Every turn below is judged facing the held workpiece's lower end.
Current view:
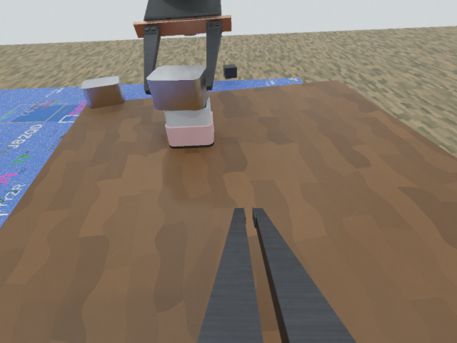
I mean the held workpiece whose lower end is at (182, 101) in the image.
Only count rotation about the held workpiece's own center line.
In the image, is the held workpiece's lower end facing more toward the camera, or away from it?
away
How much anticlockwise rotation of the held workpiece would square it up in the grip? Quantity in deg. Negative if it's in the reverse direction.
-10.1
